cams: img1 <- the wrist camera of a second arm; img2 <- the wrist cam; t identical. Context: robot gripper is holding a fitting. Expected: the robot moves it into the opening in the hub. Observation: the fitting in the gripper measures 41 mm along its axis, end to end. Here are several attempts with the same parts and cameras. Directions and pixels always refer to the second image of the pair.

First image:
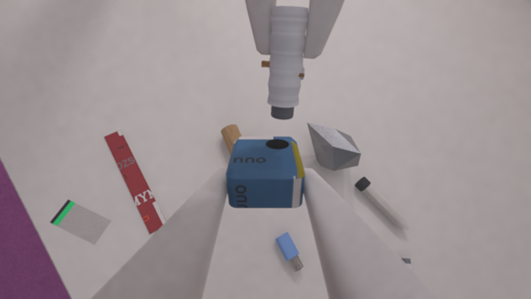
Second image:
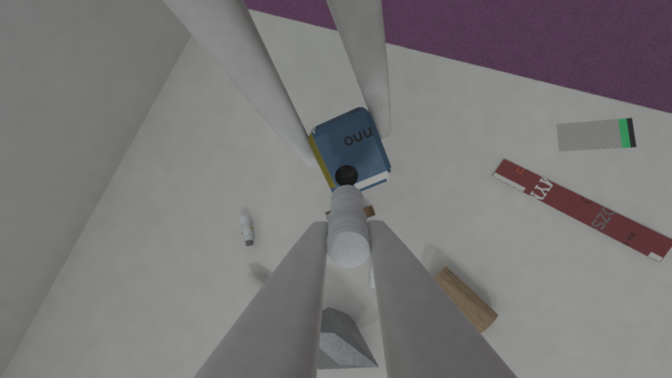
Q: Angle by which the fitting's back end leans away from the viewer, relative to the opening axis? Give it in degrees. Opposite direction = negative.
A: 0.6

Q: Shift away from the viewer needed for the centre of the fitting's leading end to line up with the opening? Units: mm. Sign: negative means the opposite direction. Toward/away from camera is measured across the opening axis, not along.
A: -4

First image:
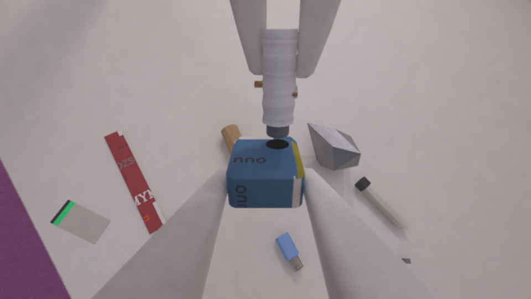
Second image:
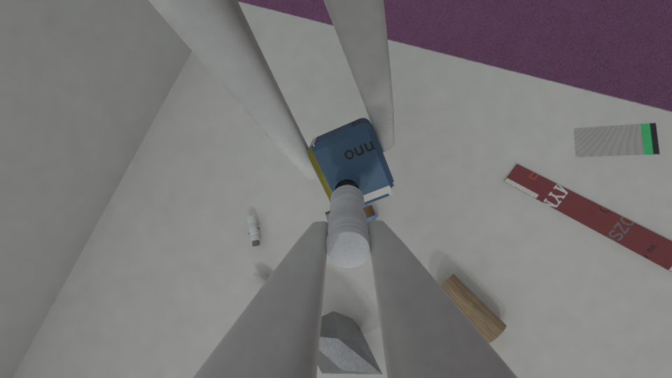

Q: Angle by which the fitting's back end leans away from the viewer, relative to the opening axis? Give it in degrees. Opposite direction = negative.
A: 0.0

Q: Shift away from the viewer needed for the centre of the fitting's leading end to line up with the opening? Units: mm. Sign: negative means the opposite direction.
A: 0

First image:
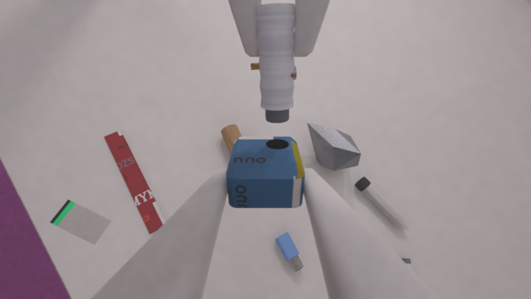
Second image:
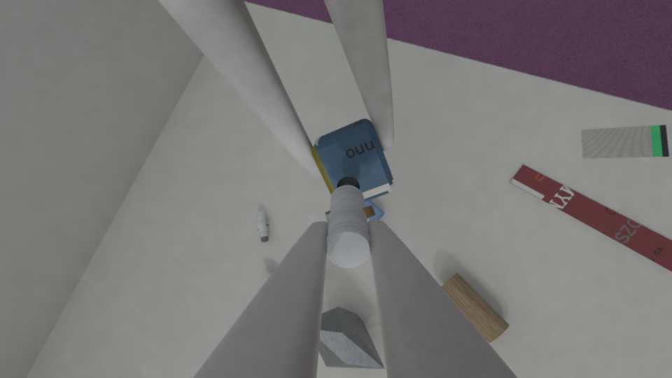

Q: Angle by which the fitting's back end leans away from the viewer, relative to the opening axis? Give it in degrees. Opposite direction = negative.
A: -0.2

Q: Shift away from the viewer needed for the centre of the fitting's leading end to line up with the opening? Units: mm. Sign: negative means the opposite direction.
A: 1

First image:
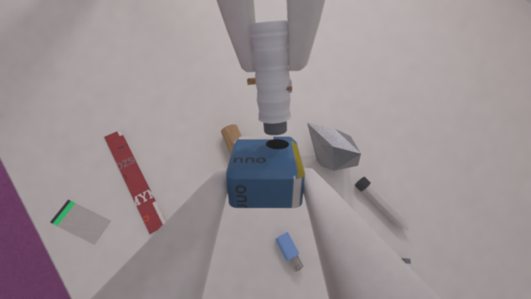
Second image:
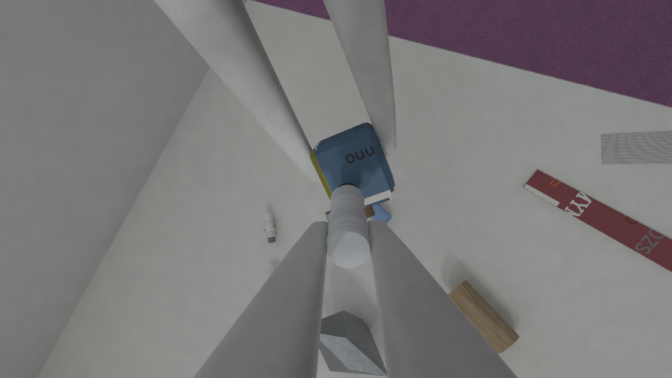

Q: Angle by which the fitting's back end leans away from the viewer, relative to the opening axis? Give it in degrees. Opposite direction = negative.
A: -0.8

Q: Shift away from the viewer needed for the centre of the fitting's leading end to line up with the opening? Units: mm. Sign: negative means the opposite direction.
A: 2

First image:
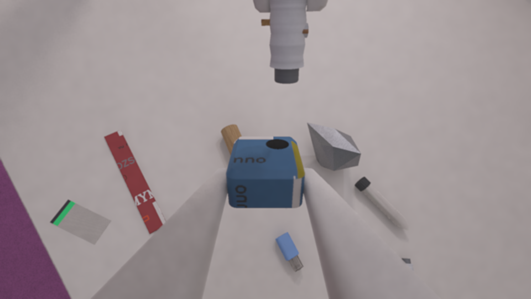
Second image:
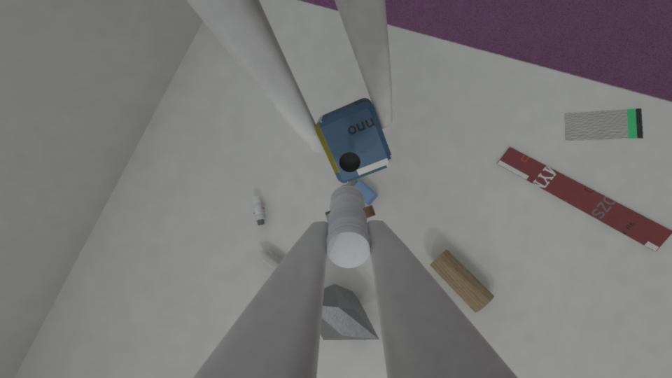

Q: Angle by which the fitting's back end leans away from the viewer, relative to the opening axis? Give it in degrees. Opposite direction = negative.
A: -2.4

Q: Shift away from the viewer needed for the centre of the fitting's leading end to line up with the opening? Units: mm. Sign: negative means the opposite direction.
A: -5
